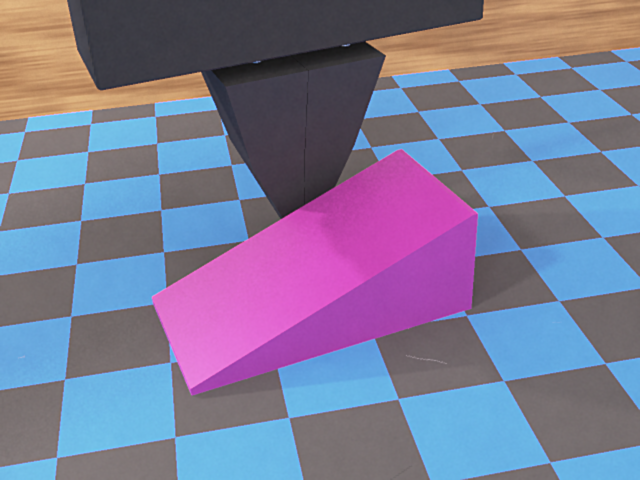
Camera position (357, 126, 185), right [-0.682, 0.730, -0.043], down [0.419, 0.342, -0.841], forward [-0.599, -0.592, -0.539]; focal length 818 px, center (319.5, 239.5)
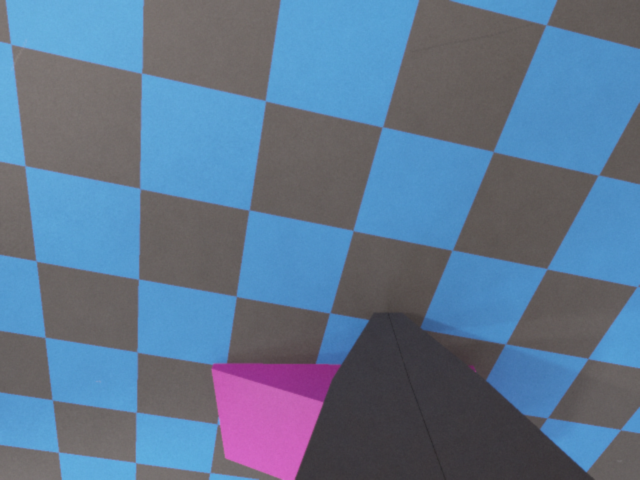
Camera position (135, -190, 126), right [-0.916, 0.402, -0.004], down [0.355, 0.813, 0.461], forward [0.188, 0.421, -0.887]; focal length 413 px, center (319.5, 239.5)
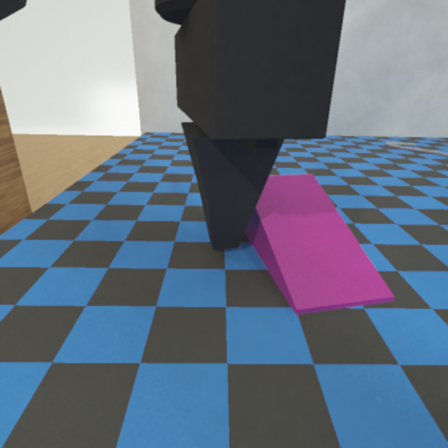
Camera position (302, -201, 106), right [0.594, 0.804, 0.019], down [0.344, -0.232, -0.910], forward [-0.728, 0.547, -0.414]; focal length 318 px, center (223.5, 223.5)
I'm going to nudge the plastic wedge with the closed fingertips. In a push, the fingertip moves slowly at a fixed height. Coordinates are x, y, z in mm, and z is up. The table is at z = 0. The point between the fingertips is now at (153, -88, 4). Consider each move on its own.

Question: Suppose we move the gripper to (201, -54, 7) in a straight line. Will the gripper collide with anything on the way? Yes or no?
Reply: Yes

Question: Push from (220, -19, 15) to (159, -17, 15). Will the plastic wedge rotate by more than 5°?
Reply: Yes.

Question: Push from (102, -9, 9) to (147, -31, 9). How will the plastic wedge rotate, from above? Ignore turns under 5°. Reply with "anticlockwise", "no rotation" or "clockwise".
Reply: no rotation
